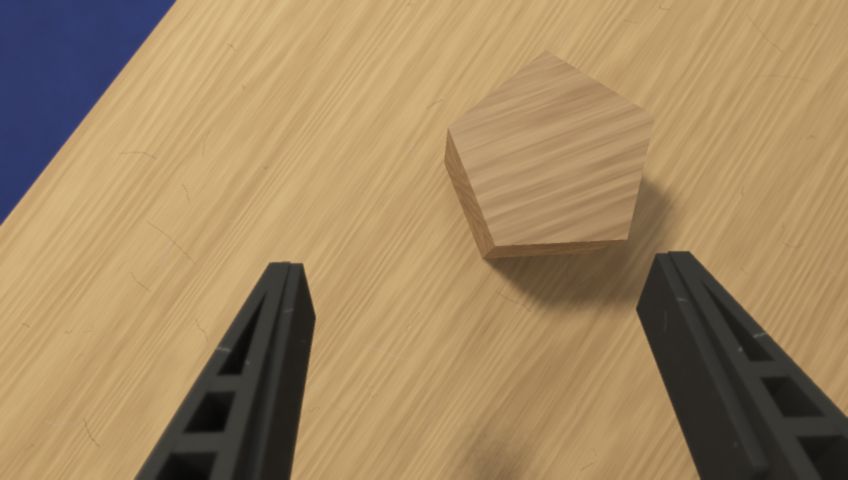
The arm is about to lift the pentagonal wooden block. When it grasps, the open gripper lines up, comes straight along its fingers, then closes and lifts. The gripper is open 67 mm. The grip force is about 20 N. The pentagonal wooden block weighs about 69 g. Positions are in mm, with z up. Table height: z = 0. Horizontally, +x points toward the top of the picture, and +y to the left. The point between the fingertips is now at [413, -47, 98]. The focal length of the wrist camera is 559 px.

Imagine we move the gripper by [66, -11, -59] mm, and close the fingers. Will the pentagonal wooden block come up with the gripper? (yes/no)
no
